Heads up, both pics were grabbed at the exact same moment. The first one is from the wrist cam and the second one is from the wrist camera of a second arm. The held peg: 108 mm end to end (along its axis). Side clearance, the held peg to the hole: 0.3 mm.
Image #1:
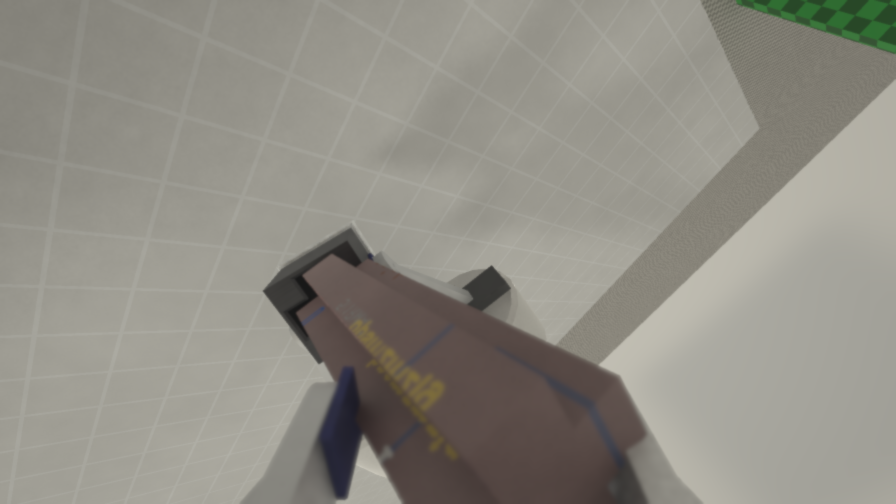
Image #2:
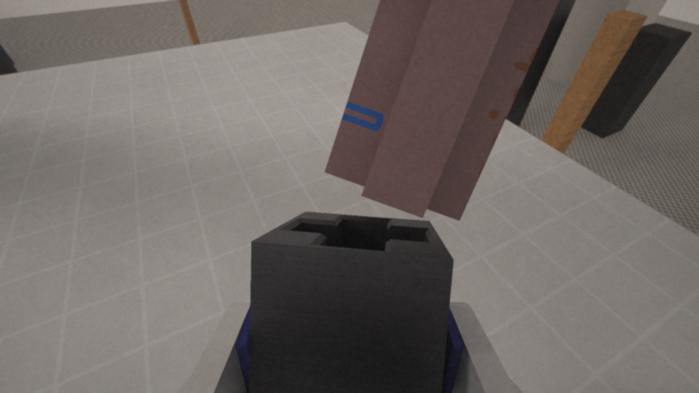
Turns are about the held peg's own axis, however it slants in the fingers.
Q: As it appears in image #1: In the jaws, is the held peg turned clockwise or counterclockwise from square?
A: Counterclockwise
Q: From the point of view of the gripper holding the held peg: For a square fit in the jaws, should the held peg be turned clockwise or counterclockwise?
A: Clockwise
